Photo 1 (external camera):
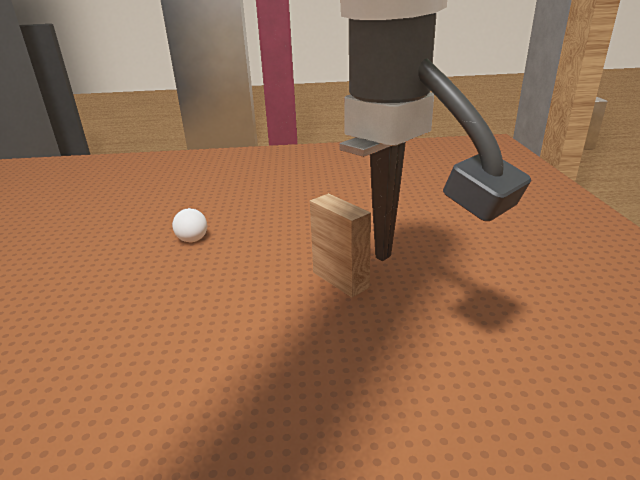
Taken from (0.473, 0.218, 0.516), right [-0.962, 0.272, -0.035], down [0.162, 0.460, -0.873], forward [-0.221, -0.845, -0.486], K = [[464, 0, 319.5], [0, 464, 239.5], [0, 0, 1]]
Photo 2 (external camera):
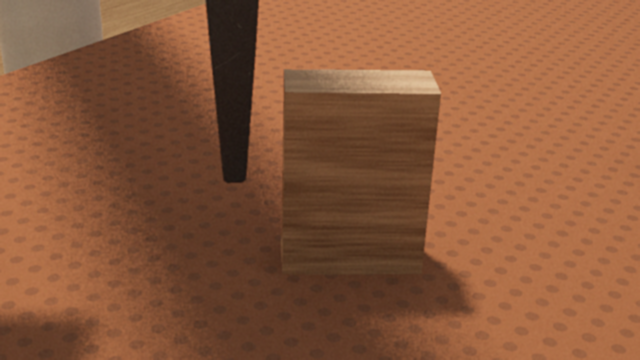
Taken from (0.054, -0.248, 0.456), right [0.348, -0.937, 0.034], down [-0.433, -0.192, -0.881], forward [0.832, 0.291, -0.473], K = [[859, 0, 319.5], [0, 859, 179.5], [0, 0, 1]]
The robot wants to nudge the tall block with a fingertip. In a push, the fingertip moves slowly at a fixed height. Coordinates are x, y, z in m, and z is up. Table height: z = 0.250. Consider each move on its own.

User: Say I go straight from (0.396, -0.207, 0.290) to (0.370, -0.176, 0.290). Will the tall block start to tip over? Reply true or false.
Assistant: false

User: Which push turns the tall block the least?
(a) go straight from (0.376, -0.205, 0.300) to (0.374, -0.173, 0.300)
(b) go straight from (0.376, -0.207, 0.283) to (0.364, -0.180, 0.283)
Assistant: (b)

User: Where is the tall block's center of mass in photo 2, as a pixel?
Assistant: (354, 174)
